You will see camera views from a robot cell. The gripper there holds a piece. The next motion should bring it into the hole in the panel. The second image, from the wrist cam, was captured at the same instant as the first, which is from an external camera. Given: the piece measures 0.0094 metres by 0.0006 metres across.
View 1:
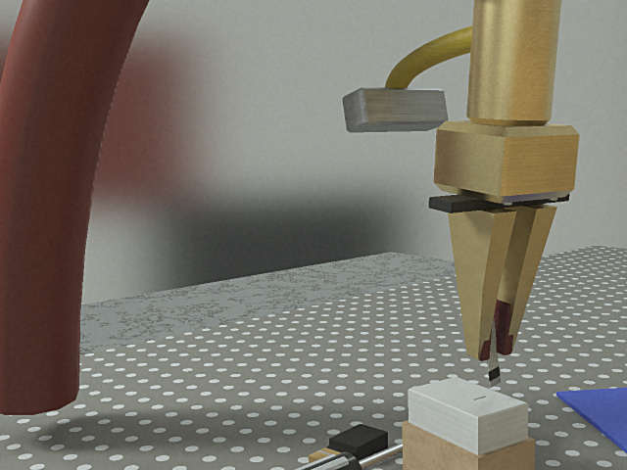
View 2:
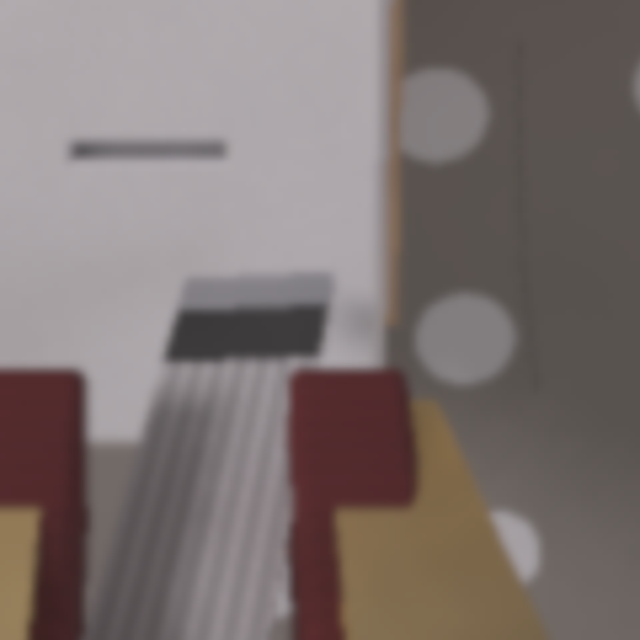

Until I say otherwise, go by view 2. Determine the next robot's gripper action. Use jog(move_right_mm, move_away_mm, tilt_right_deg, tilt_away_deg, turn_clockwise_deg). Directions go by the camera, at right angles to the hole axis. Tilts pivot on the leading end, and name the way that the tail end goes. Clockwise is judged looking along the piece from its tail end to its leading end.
jog(-7.0, -5.0, 8, 0, 8)
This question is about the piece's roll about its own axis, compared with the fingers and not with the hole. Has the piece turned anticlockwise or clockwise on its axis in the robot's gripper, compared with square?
Anticlockwise
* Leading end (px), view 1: [495, 384]
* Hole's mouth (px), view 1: [480, 397]
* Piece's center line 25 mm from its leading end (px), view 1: [491, 344]
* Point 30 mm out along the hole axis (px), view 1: [480, 347]
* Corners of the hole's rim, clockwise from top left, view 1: [473, 399], [485, 395], [487, 396], [474, 399]
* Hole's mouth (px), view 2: [149, 153]
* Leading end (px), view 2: [259, 279]
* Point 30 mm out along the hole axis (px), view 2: [141, 404]
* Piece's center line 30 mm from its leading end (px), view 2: [192, 569]
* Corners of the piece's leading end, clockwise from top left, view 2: [185, 278], [333, 271], [334, 280], [186, 287]
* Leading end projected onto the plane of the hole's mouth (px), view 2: [256, 221]
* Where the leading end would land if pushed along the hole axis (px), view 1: [495, 397]
